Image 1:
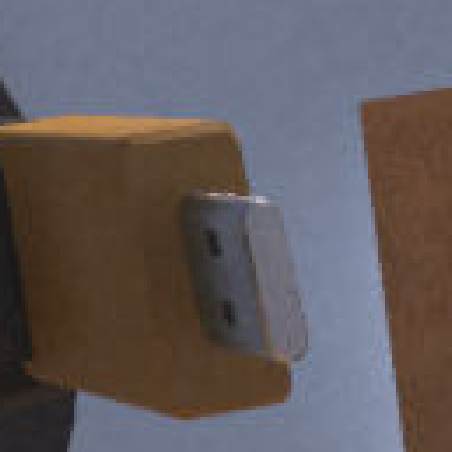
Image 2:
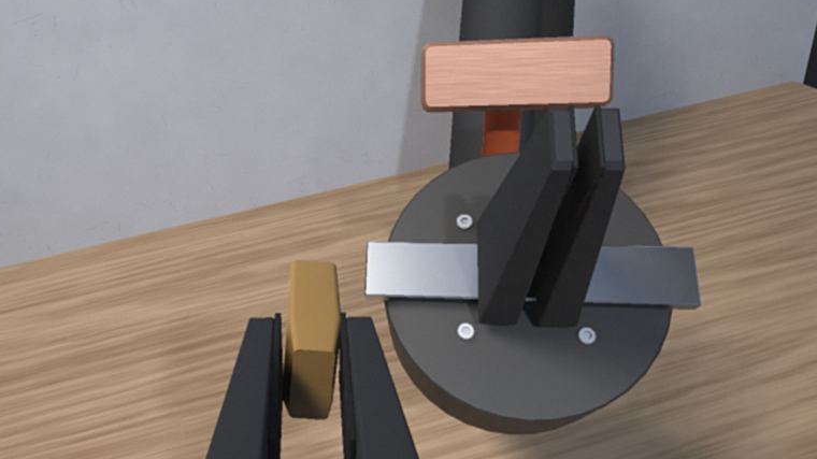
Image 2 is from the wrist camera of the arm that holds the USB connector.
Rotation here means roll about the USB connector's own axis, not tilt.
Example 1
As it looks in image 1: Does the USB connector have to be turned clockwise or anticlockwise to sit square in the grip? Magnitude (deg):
5 deg clockwise
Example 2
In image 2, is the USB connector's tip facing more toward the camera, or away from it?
away
